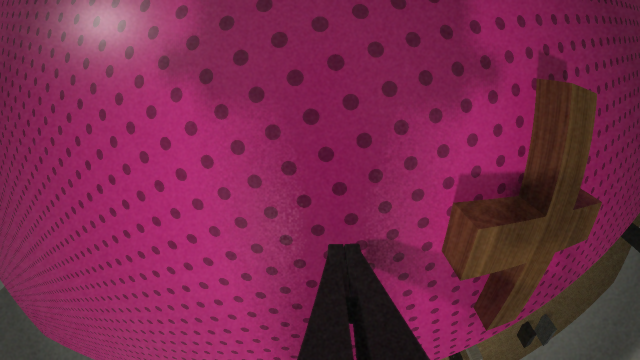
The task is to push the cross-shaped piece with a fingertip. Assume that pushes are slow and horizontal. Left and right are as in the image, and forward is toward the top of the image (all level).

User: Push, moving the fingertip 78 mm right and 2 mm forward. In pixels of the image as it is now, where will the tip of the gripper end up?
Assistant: [499, 239]

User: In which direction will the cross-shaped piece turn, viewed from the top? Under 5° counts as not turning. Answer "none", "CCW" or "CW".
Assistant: none

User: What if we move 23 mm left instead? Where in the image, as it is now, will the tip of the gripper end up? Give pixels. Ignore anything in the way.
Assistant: [284, 257]

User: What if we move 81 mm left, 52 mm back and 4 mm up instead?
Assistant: [194, 322]

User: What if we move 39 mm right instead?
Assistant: [432, 252]

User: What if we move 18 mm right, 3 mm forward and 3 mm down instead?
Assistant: [386, 247]
